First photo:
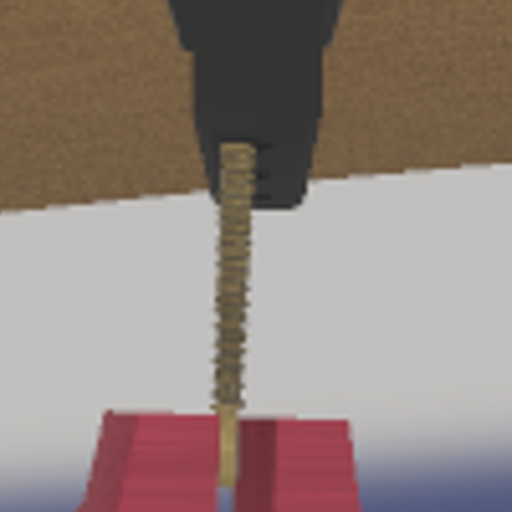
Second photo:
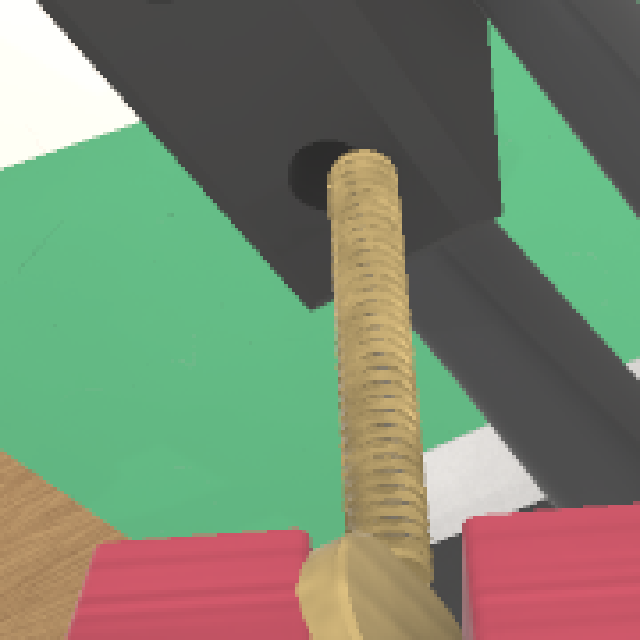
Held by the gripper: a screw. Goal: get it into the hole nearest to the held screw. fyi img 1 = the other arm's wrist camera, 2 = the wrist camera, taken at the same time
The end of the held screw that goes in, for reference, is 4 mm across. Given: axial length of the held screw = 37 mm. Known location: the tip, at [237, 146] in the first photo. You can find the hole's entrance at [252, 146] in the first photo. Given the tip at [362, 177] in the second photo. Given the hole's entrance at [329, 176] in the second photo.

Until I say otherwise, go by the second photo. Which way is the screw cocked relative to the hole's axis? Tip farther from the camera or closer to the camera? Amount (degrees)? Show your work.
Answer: If it were straight, the screw would be seen about 38° from end-on
It's seen about 37° from end-on
Its rear end leans 38 - 37 = 1° closer to the camera, so its tip points farther from the camera
Answer: 1° farther
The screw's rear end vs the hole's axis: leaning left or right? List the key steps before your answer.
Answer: Tip at [362, 177]
30 mm back along its center line: [392, 601]
If it were straight, that would be at [363, 609]
The difference has a component of 28.0 px right
At about 22.35 px/mm, that's 28.0 / 22.35 = 1.3 mm
Its rear end leans asin(1.3 / 30) = 2° that way, so its tip points left
Answer: Right
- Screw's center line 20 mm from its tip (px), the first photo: [230, 328]
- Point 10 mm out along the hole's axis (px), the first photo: [253, 235]
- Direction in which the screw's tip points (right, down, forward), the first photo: [0.04, -0.99, 0.10]
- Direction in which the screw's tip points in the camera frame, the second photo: [-0.04, -0.83, 0.56]
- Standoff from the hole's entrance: 0.2 mm
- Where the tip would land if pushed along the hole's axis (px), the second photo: [362, 175]
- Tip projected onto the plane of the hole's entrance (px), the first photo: [237, 144]
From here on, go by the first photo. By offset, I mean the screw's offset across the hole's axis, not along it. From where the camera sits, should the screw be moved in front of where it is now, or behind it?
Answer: behind
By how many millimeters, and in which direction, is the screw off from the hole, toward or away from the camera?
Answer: 0.9 mm toward the camera
